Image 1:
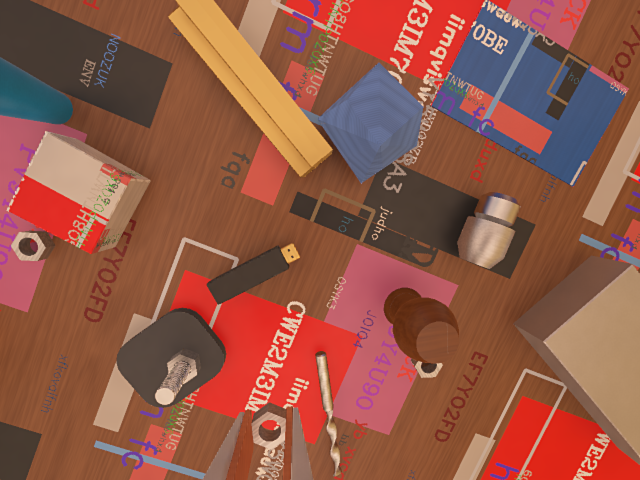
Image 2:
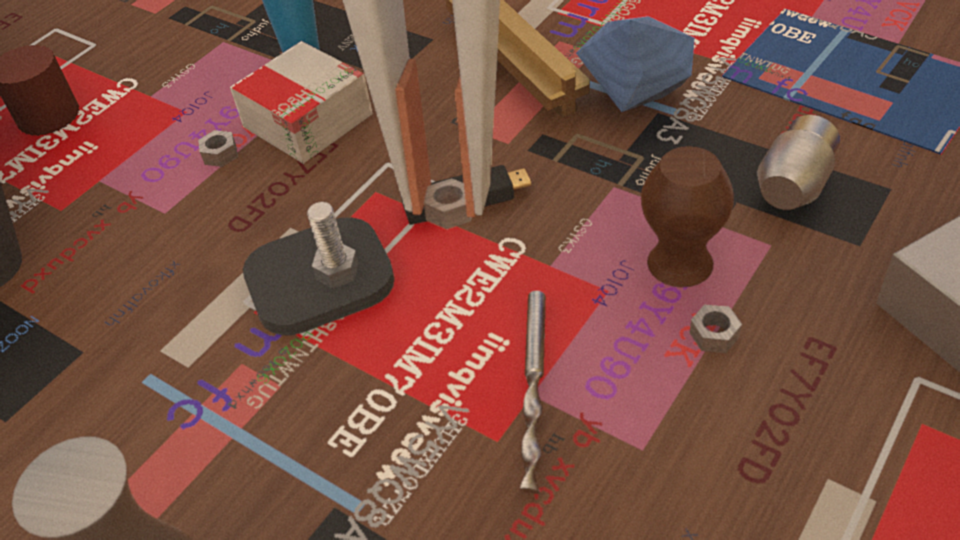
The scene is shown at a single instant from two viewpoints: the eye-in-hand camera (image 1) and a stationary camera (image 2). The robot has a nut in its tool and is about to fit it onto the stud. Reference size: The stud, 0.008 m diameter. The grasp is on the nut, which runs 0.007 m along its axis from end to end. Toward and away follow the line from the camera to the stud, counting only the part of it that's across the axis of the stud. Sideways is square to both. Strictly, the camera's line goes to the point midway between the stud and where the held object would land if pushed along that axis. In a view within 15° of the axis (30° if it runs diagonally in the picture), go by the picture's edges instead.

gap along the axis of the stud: 9.4 mm
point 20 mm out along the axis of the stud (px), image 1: (142, 430)
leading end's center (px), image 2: (450, 213)
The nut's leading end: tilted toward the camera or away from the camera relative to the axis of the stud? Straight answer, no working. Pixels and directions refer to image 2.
toward
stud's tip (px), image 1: (164, 396)
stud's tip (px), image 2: (319, 210)
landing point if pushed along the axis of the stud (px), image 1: (272, 405)
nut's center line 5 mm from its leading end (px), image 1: (270, 427)
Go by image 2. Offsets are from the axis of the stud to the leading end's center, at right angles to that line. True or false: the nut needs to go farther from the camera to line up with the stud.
True
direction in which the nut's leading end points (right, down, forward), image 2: [0.08, 0.73, 0.68]
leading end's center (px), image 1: (271, 419)
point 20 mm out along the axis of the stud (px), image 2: (305, 161)
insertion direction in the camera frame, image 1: [-0.07, -0.13, 0.99]
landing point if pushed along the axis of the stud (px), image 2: (453, 235)
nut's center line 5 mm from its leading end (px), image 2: (448, 199)
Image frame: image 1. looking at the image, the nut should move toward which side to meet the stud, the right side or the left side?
the left side
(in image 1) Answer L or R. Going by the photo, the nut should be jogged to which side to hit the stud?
L
